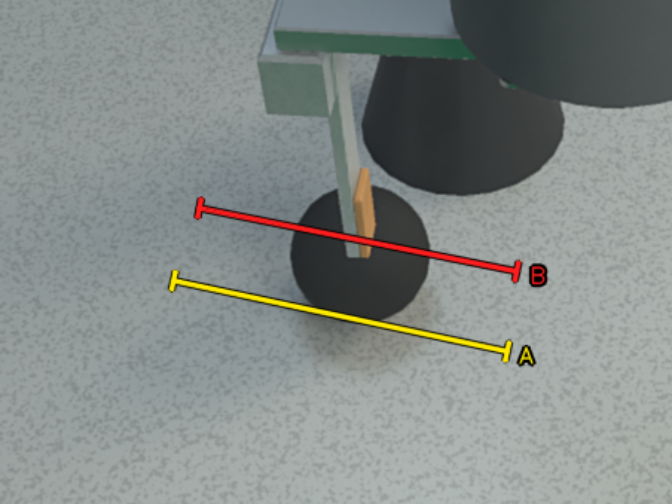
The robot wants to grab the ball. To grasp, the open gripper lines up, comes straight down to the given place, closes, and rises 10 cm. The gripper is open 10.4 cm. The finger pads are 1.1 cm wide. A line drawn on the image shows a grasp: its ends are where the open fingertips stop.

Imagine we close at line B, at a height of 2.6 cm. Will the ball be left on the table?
No.
